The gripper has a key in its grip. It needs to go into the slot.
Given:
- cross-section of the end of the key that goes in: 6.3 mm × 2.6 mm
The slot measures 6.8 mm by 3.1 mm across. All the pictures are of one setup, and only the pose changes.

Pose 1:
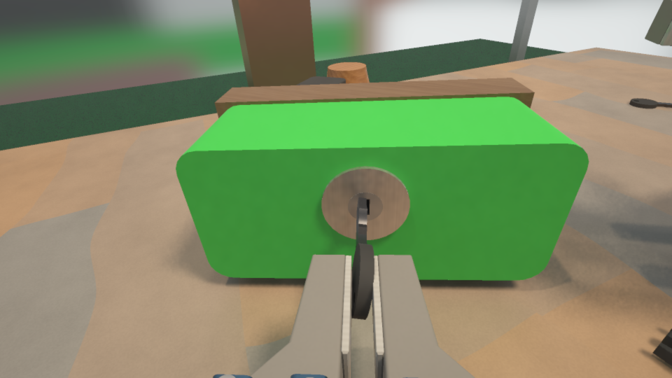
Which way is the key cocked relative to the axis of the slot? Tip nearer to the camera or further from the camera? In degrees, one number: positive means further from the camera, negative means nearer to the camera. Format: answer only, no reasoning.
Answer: -12
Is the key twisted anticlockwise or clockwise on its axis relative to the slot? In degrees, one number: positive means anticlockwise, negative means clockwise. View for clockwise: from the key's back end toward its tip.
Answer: -10
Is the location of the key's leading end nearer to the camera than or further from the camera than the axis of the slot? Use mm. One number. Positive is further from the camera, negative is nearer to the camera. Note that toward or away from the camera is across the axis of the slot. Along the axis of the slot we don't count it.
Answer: -4.0
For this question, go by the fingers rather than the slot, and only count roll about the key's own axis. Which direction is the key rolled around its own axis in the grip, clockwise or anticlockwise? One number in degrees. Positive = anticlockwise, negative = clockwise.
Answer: -10
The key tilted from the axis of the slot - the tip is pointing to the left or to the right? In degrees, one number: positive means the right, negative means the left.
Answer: +1
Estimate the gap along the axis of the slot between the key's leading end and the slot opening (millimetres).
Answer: 1.1

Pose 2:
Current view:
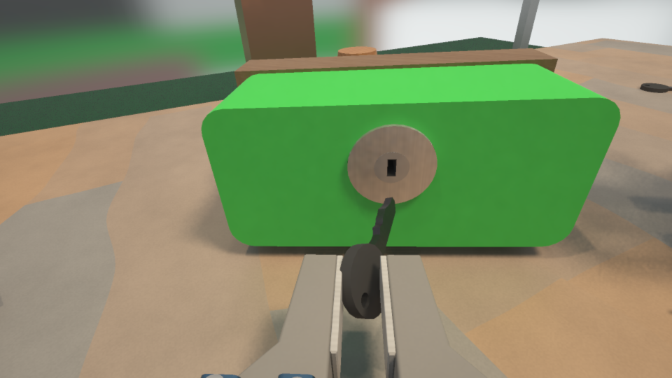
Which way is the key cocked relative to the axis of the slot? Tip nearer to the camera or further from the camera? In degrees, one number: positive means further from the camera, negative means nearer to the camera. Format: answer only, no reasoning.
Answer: -11
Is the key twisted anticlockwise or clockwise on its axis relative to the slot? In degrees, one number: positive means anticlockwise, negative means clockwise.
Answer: +27
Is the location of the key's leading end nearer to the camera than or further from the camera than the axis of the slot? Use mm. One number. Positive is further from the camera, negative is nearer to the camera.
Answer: +6.4
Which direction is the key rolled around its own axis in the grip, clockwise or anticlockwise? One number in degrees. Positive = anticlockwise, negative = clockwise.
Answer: +29
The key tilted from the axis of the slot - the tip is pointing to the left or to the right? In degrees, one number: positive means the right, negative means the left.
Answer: +19
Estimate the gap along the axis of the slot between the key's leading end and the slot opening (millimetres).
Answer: 9.7

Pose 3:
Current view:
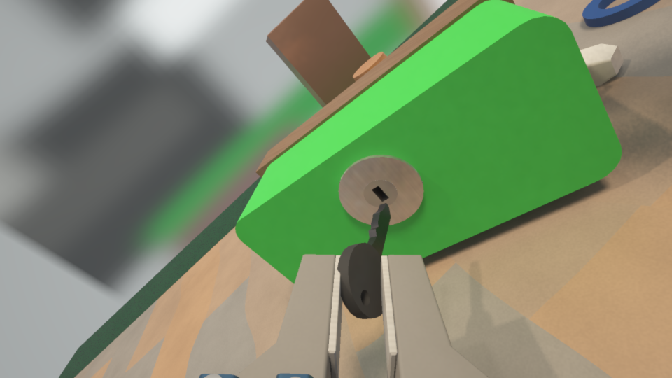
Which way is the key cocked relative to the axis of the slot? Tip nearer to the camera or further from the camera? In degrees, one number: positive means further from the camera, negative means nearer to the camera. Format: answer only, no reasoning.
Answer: -5
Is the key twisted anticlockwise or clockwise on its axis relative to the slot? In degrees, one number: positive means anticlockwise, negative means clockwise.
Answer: -6
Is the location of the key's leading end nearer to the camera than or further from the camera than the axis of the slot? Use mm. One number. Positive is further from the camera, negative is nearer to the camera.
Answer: -1.1
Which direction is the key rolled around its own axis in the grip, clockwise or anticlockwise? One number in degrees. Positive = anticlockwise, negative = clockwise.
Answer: +32
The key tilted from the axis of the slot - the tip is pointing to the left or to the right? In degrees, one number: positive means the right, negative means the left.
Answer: +11
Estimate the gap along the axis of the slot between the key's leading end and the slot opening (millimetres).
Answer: 8.6

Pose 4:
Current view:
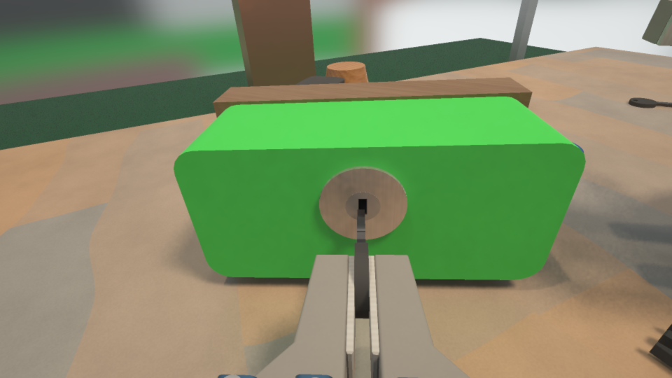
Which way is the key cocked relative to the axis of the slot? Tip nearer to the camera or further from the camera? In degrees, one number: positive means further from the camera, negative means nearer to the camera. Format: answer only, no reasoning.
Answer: 0
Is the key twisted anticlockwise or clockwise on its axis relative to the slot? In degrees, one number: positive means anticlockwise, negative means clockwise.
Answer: 0
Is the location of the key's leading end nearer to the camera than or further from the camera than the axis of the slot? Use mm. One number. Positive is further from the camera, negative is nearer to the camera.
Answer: +1.7
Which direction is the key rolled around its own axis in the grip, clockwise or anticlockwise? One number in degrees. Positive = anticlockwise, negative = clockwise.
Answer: 0
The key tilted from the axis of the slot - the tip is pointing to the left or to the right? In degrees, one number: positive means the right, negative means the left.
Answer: 0
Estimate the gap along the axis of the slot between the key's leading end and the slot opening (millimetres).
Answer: 0.8

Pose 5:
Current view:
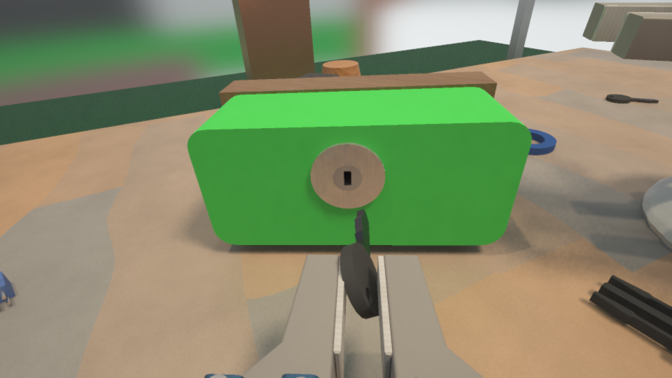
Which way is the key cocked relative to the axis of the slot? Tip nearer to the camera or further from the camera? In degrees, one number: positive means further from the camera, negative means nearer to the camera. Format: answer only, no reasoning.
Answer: 0
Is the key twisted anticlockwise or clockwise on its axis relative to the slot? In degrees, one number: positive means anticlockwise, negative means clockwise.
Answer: +25
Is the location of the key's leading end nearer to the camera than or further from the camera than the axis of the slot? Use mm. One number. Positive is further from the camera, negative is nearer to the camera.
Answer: -0.2
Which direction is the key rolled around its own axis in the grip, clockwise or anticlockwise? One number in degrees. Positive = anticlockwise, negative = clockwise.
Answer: +25
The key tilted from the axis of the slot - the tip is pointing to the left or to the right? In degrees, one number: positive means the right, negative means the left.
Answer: 0
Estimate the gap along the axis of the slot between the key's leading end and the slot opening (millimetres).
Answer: 23.2

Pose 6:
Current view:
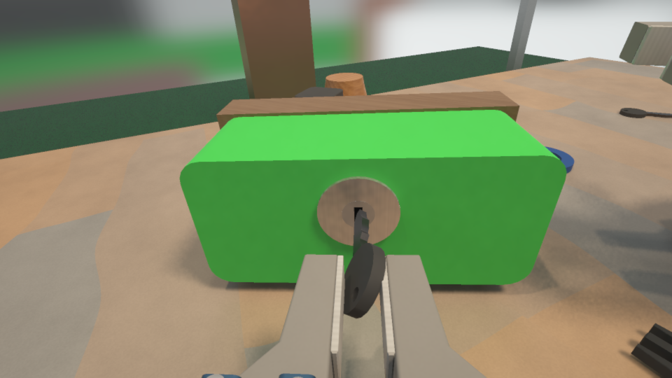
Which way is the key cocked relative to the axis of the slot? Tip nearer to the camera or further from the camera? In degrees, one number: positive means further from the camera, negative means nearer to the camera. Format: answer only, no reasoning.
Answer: 0
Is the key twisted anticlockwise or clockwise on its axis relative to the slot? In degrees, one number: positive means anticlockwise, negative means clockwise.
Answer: -29
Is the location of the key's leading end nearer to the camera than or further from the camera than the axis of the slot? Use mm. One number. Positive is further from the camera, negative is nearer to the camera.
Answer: -4.1
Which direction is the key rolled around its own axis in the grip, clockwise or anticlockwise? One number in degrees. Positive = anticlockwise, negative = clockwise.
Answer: -29
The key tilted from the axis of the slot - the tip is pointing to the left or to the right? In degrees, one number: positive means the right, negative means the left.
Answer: +1
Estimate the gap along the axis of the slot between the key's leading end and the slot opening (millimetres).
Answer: 4.4

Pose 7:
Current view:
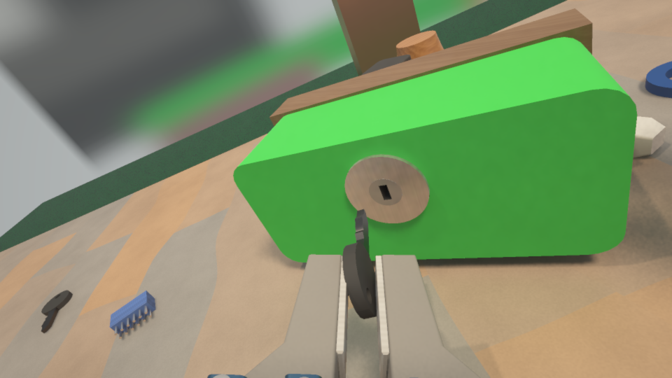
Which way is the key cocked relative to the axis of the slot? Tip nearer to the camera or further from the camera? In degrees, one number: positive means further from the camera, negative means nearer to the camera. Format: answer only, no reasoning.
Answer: +9
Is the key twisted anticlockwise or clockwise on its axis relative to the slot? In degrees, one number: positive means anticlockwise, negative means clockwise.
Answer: +1
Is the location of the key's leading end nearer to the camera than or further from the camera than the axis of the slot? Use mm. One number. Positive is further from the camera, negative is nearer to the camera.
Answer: +3.4
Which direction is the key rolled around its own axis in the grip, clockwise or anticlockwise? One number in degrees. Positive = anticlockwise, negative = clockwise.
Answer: +20
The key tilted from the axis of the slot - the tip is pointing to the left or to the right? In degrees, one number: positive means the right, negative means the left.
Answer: -12
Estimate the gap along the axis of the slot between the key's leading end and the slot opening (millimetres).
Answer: 9.9

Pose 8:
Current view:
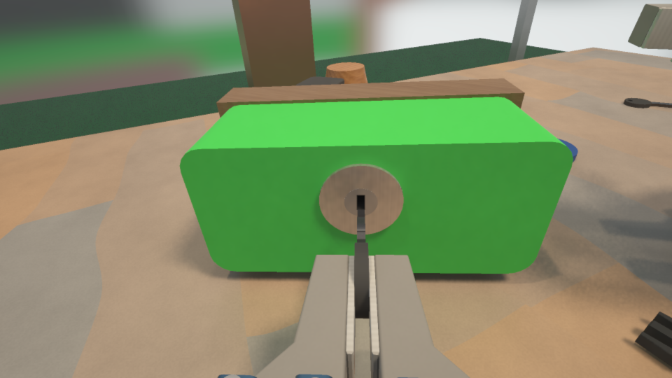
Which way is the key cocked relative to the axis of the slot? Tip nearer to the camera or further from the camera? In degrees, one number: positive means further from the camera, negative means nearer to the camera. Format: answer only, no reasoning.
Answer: 0
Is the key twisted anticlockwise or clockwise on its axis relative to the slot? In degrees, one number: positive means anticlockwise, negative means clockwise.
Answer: 0
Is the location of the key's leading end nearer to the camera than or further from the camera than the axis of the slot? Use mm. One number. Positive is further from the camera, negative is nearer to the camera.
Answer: 0.0
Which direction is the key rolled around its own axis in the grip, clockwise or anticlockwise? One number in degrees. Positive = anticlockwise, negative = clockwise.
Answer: 0
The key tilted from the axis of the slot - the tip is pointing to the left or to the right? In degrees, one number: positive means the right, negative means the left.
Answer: 0
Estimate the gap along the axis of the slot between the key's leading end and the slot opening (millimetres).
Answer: 5.6
